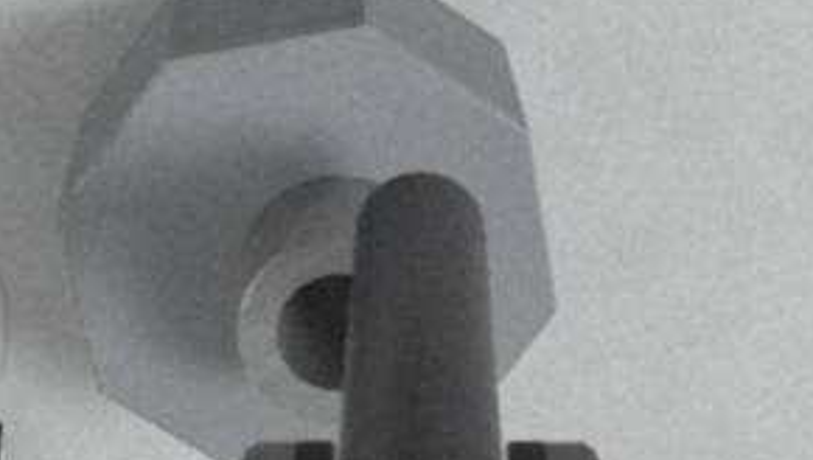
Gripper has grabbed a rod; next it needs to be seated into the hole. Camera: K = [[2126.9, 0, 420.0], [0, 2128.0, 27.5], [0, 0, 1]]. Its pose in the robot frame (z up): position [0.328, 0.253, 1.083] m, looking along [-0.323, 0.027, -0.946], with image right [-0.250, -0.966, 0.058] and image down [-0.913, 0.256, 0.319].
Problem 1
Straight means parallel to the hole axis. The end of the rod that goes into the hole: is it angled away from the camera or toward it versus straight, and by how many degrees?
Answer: Away from the camera, 2°

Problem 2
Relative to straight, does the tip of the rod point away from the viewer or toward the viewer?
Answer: away

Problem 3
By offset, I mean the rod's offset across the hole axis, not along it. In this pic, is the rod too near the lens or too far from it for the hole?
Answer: Too near

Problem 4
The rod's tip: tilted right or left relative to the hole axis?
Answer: right

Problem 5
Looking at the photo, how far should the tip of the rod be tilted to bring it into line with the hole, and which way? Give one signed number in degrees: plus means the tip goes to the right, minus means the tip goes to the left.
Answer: -3°

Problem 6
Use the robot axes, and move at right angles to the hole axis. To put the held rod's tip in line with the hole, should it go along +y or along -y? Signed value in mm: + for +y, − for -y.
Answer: 8.8

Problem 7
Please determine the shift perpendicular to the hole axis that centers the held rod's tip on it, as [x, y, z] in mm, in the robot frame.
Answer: [-7.8, 8.8, 0.0]

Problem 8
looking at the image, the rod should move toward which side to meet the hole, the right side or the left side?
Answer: the left side

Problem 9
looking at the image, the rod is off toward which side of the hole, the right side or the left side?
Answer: the right side

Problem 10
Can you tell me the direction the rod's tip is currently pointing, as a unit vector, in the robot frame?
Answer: [-0.05, -0.05, -1.00]

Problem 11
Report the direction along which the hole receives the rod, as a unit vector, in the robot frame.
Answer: [0.00, 0.00, -1.00]

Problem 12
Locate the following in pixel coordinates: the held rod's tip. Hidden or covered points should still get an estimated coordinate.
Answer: [420, 232]

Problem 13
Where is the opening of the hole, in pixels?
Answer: [341, 333]

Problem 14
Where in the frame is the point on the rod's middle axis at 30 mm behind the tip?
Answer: [420, 396]

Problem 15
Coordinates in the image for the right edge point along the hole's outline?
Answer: [406, 326]

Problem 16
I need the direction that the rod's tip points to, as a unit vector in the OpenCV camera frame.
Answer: [0.00, -0.28, 0.96]

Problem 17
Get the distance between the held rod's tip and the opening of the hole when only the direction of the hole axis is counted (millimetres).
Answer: 1.7 mm

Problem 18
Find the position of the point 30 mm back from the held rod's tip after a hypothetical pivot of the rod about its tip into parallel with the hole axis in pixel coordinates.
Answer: [445, 411]

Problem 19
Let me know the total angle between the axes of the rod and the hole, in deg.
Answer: 4 deg
